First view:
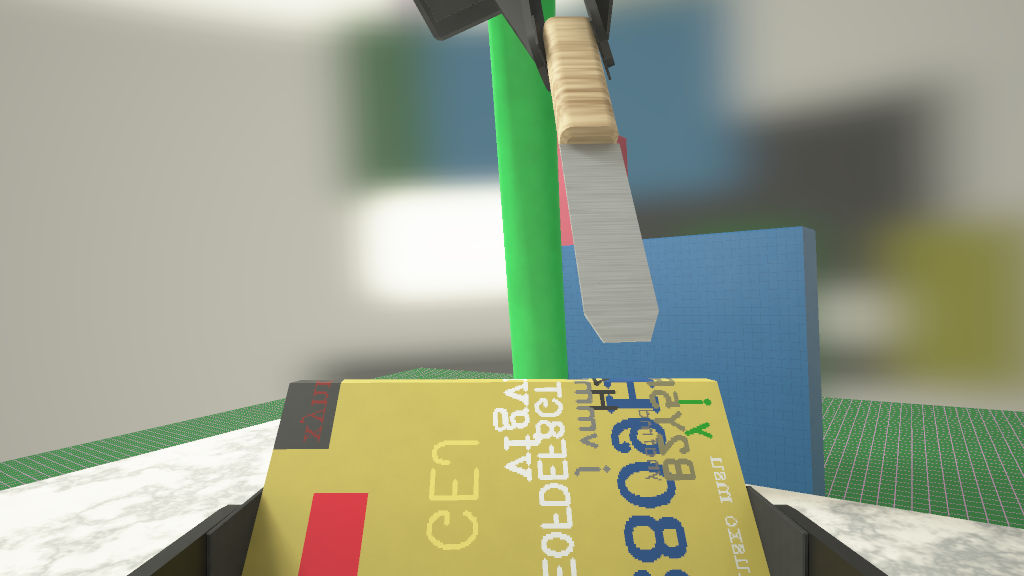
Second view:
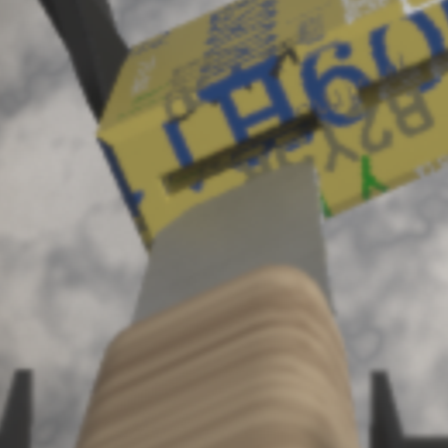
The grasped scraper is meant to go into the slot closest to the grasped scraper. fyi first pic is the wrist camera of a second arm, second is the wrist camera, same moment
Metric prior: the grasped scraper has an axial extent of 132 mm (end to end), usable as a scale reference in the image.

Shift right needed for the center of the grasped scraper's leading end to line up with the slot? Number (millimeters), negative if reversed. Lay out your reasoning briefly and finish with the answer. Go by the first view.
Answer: Leading end at (627, 341), slot at (635, 394)
Gap along the axis ≈ 14.0 mm
Pushed straight in, it lands at (636, 394)
Its miss has a component of 0.7 px right
Scale that way ≈ 4.6 px/mm
Offset = 0.7 / 4.6 = 0.2 mm
Answer: -0.2

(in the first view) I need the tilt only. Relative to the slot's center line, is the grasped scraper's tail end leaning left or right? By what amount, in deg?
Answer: left, 1°

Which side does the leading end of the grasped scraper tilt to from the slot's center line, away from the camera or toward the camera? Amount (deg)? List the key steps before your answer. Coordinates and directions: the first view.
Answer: Leading end at (627, 341)
50 mm back along its center line: (597, 188)
If it were straight, that would be at (602, 196)
The difference has a component of 8.8 px toward the camera
At about 2.54 px/mm, that's 8.8 / 2.54 = 3.5 mm
Its tail end leans asin(3.5 / 50) = 4° that way, so its leading end points away from the camera
Answer: away, 4°

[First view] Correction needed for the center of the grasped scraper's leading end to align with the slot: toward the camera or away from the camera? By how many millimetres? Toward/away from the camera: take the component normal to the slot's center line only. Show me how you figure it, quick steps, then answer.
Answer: The first view: leading end at (627, 341), slot at (635, 394)
The second view: leading end at (237, 188), slot at (240, 153)
Let g be the gap along the axis, d the offset away from the first view's camera, and s the offset to the right in the first view
s ≈ 0.2 mm
In the first view it looks 12.3 mm out along the axis: 0.89 g - 0.45 d = 12.3
In the second view it looks 3.7 mm out along the axis: 0.23 g + 0.95 d + 0.22 s = 3.7
Solving: g = 14.0 mm, d = 0.4 mm
Answer: toward, 0.4 mm

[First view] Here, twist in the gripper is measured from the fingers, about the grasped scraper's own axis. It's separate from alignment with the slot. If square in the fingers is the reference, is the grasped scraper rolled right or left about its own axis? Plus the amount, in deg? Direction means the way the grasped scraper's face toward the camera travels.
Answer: right, 24°

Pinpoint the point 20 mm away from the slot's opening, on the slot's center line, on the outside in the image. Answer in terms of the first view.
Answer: (622, 319)

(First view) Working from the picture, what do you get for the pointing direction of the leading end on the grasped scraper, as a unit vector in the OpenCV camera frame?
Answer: [0.05, 0.82, -0.57]

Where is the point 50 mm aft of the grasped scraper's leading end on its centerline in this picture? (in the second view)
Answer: (228, 298)

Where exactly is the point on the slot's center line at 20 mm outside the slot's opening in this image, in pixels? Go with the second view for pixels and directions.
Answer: (237, 198)

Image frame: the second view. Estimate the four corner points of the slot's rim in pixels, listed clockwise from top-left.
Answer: (159, 178), (313, 110), (322, 129), (168, 197)

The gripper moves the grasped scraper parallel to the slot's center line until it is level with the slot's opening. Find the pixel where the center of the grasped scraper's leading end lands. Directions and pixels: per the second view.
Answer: (240, 157)
